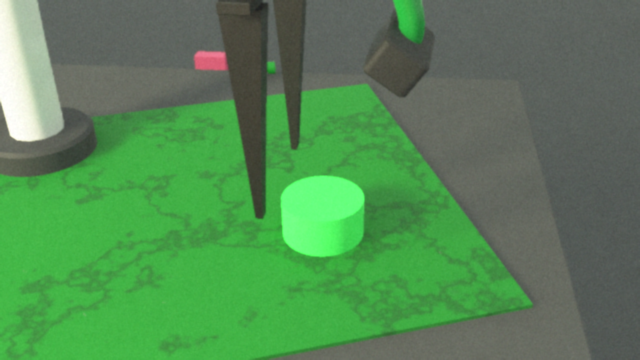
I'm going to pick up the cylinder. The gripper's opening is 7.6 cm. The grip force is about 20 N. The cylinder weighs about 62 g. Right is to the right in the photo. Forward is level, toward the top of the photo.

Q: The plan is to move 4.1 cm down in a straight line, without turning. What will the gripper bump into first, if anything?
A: The cylinder
